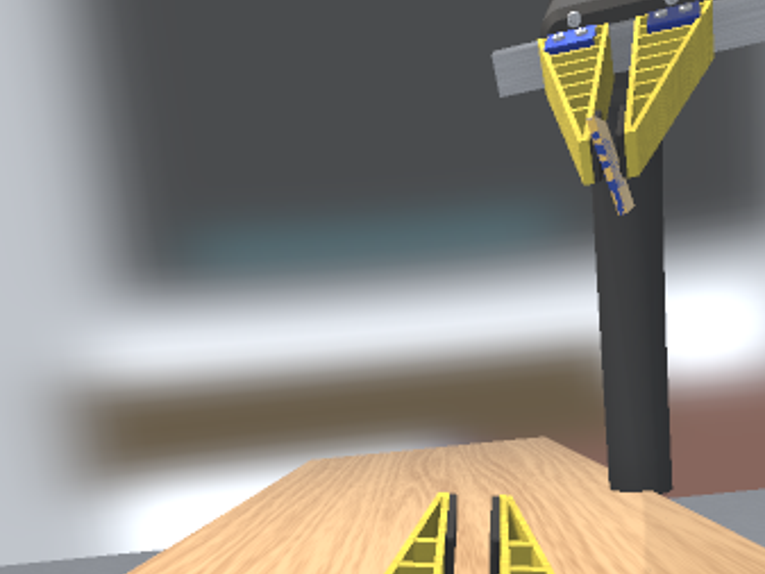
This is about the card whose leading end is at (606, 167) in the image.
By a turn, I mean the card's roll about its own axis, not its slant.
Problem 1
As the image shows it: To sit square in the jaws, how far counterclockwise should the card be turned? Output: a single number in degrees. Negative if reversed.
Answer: -15

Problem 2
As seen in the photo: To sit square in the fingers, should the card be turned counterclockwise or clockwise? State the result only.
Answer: clockwise

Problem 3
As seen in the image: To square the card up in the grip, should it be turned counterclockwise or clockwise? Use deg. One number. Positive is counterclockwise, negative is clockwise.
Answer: -15

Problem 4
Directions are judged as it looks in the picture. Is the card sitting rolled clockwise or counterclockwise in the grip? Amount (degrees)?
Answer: counterclockwise, 15°

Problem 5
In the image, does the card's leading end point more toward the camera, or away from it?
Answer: toward
